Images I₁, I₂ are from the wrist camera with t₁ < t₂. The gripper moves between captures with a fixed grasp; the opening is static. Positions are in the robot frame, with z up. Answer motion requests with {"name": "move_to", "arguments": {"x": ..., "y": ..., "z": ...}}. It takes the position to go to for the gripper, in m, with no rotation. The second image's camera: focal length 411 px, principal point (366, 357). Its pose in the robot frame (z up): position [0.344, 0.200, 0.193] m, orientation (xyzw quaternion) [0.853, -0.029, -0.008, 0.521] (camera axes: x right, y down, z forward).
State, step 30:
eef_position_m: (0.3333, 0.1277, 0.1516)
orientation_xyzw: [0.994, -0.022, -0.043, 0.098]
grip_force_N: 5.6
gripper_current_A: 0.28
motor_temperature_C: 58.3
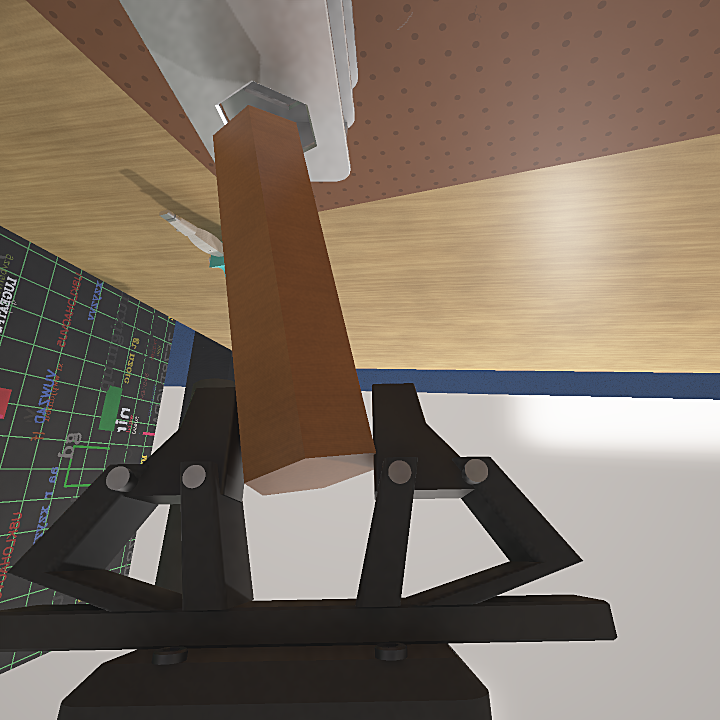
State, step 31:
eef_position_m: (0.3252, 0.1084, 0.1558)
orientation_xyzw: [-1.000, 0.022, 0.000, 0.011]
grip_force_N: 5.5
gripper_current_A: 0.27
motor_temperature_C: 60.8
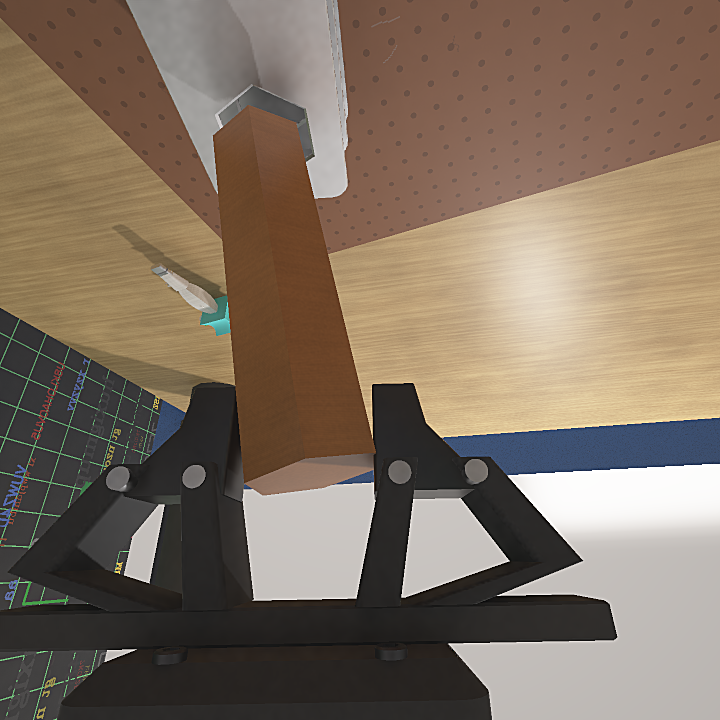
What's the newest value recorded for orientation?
[-1.000, 0.022, 0.000, 0.011]

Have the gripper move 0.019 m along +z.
{"name": "move_to", "arguments": {"x": 0.3252, "y": 0.1084, "z": 0.1748}}

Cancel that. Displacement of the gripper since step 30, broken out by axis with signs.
(-0.0081, -0.0193, 0.0042)

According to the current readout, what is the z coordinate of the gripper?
0.1558 m
